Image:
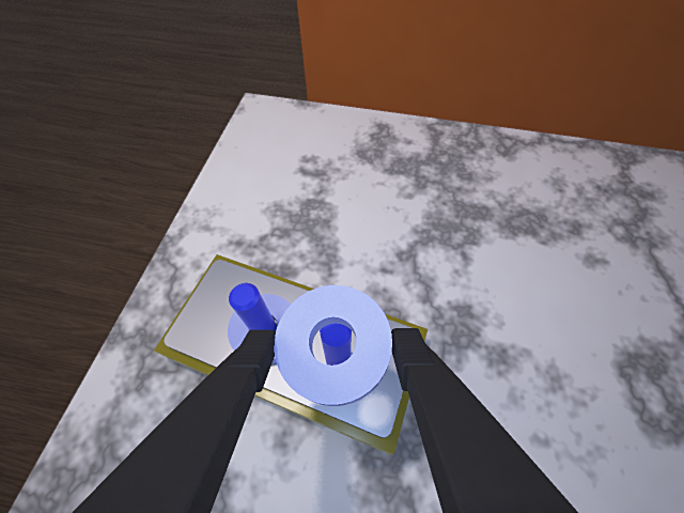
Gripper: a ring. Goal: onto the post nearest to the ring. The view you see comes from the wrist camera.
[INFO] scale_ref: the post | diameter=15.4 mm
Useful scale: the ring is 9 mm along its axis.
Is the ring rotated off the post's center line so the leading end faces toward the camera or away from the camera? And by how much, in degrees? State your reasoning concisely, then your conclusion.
If it were straight, the ring would be seen about 16° from end-on
It's seen about 13° from end-on
Its top leans 16 - 13 = 3° toward the camera, so its leading end points away from the camera
So: 3 deg away

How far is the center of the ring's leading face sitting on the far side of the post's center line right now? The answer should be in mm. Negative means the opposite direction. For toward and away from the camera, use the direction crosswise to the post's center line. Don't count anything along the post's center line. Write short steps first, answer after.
Leading end at (334, 345), post at (335, 329)
Gap along the axis ≈ 24.9 mm
Pushed straight on, it lands at (336, 360)
Its miss has a component of 31.1 px toward the camera
Scale that way ≈ 2.14 px/mm
Offset = 31.1 / 2.14 = 14.5 mm
So: -14.5
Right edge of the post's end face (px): (347, 328)
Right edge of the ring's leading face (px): (390, 339)
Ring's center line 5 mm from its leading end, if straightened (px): (334, 342)
